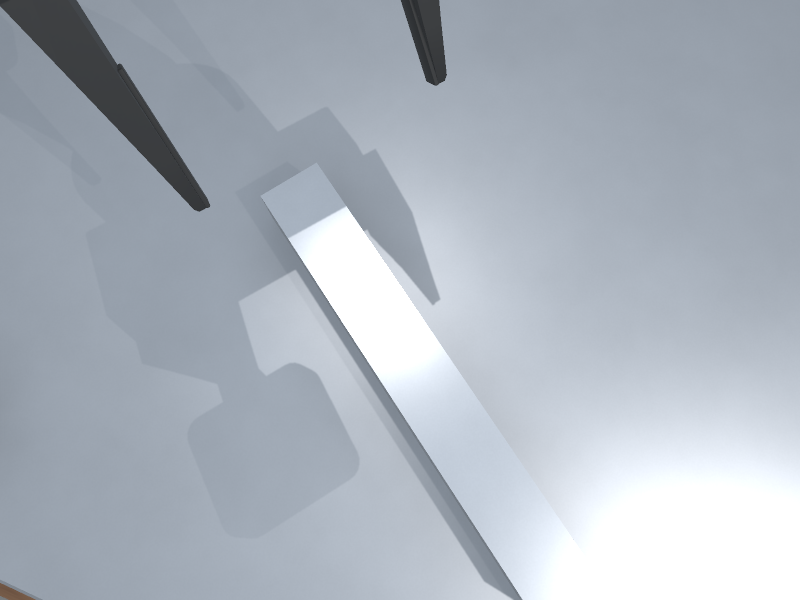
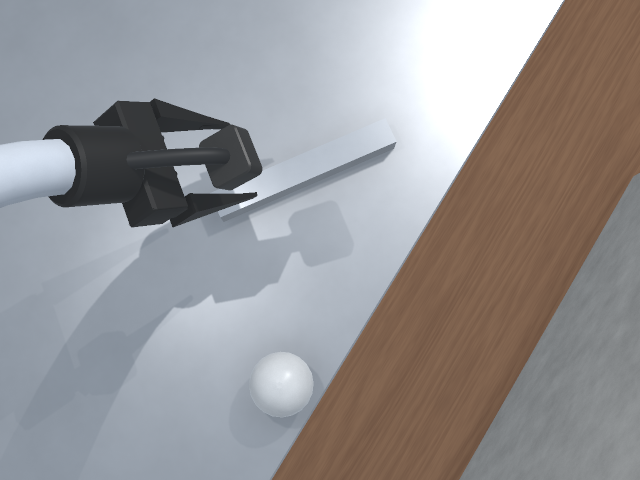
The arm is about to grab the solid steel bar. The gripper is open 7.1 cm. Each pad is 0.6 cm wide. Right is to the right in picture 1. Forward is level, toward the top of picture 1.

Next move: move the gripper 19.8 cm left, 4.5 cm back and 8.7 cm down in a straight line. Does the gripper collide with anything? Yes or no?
Yes
